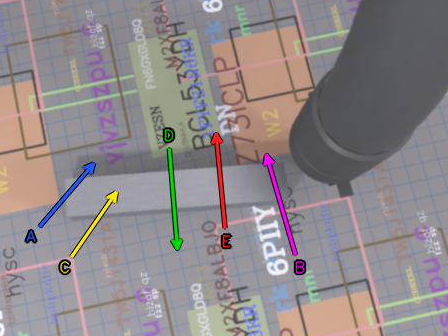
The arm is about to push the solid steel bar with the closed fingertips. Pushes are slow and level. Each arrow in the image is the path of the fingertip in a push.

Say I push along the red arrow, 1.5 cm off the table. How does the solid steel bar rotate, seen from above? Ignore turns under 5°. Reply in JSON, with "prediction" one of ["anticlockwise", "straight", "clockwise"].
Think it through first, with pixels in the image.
The push goes from (224, 227) to (216, 134).
In the image, it goes mostly up.
The center of mass is at (176, 191).
The push's line passes right of the center of mass.
Pushing up, right of the center of mass, turns it counterclockwise.
Answer: {"prediction": "anticlockwise"}
